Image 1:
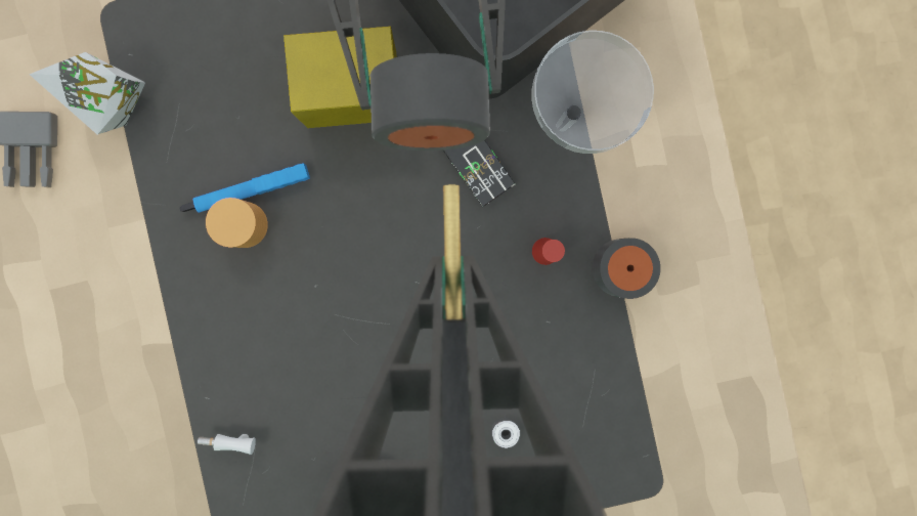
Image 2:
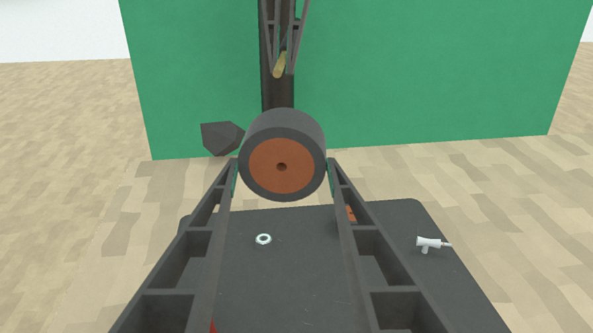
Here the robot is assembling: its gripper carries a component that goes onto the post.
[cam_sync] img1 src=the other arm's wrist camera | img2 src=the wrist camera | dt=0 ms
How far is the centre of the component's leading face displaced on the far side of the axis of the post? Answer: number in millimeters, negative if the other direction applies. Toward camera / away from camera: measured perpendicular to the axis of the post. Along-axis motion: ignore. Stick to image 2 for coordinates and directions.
25.7
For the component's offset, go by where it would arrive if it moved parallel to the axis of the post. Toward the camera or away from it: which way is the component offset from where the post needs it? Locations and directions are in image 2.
Away
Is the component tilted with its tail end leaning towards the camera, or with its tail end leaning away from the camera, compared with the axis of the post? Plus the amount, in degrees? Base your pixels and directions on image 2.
2° away
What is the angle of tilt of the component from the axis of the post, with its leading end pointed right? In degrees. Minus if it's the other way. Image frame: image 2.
-1
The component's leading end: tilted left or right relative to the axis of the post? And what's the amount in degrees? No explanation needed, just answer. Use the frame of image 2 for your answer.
1° left
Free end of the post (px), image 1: [451, 186]
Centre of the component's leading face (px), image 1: [431, 137]
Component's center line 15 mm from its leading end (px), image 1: [429, 92]
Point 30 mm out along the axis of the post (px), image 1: [448, 80]
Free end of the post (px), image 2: [277, 73]
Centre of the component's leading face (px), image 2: [285, 144]
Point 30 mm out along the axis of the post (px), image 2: [268, 94]
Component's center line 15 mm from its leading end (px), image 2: [282, 160]
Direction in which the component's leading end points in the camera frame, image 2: [0.06, -0.54, 0.84]
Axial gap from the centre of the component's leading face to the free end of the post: 19.8 mm
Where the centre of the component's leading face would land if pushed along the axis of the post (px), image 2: [289, 127]
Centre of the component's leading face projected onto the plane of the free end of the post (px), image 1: [432, 197]
